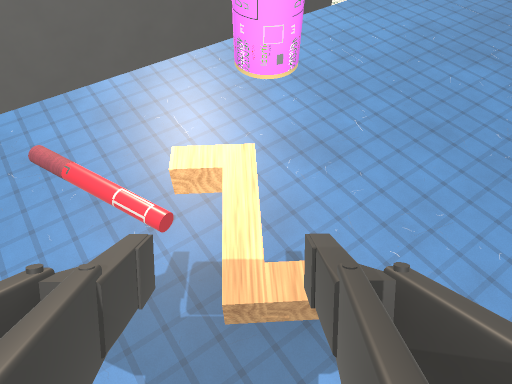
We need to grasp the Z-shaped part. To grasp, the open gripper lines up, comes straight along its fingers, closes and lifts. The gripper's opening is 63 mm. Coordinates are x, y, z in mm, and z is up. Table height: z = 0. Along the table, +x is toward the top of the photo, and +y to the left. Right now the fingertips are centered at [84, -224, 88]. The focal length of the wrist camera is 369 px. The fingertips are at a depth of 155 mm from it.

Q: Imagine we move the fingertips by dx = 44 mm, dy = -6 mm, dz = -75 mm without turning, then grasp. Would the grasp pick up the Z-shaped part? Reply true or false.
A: false

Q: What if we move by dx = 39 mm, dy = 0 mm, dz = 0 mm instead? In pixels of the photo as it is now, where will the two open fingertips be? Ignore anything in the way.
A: [168, 191] and [297, 190]

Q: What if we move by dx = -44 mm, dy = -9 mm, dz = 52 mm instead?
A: [114, 313] and [382, 311]

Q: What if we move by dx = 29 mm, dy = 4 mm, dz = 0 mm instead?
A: [157, 207] and [291, 207]
